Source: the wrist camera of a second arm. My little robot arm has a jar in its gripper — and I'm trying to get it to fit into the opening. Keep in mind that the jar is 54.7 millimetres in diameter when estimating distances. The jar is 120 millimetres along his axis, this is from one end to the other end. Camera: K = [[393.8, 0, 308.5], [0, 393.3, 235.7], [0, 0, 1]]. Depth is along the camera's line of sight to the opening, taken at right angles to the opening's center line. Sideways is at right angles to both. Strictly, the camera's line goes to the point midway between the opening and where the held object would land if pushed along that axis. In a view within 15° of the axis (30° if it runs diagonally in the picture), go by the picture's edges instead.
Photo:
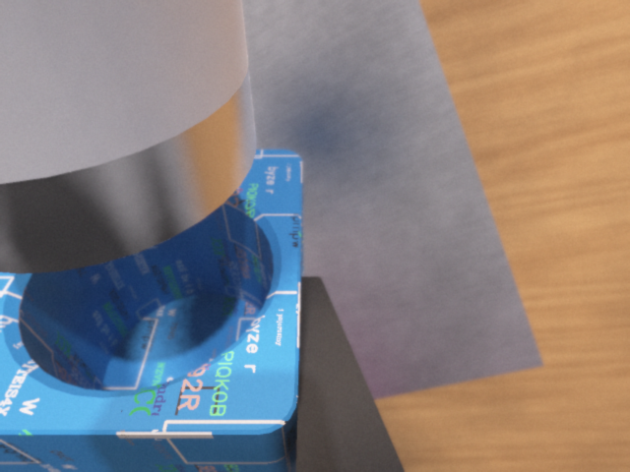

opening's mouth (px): x=150, y=266
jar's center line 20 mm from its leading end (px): x=52, y=44
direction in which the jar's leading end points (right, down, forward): [0.00, 0.69, 0.72]
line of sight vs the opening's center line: 44°
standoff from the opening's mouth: 29 mm
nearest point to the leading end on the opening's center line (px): x=104, y=162
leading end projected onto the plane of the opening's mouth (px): x=150, y=264
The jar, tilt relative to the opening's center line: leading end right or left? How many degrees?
0°
